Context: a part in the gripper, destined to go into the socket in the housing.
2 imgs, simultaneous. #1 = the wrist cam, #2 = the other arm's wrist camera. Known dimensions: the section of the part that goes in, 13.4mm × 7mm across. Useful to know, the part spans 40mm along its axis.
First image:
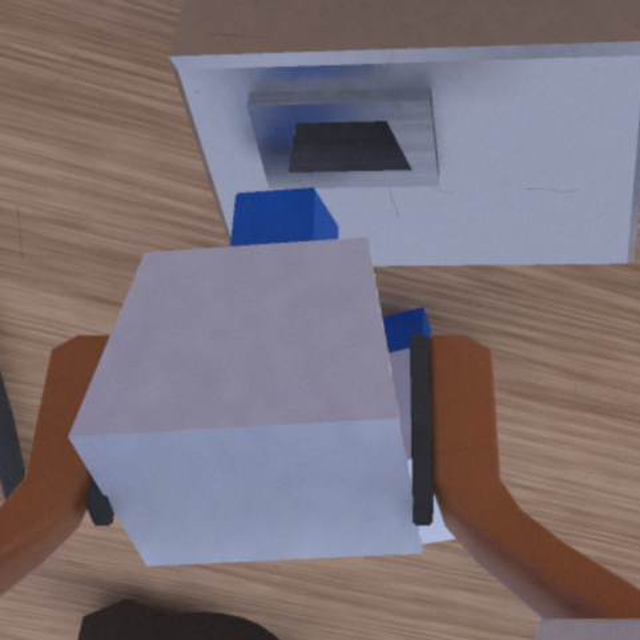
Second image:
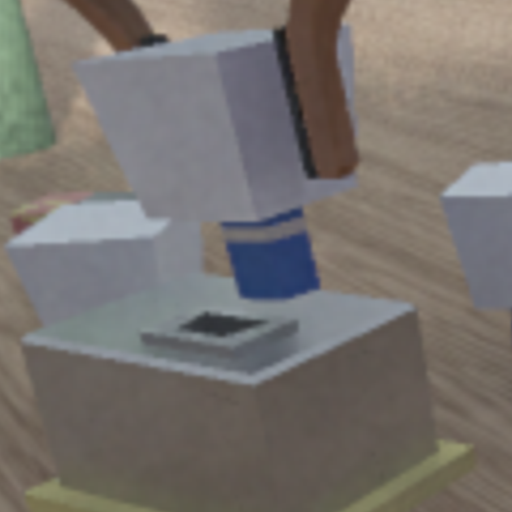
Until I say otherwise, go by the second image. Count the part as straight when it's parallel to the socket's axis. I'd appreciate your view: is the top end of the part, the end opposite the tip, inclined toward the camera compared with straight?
No

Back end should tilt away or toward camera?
toward

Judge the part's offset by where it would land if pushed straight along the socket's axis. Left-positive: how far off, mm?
-9.9 mm

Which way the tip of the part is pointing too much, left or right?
It points too much to the right.

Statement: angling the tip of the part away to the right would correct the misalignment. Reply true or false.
false
